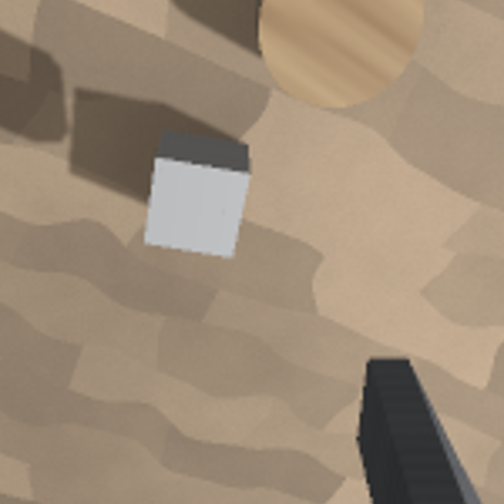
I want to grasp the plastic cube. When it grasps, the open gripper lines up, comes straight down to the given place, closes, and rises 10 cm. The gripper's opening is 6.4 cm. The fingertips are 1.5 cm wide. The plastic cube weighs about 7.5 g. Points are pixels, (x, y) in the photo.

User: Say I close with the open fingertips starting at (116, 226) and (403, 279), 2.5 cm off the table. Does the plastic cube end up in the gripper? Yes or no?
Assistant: No
